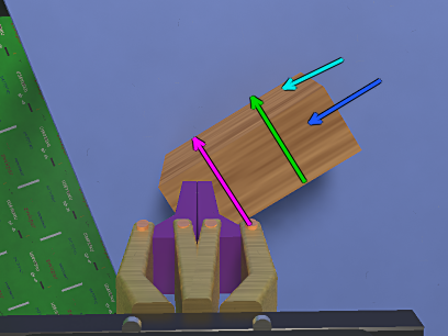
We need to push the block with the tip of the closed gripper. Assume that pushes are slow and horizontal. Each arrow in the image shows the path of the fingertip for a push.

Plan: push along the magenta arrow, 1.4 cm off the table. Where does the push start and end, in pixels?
From (249, 224) to (194, 139)

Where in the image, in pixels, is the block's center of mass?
(253, 152)

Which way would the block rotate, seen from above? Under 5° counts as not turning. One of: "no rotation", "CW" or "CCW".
CW
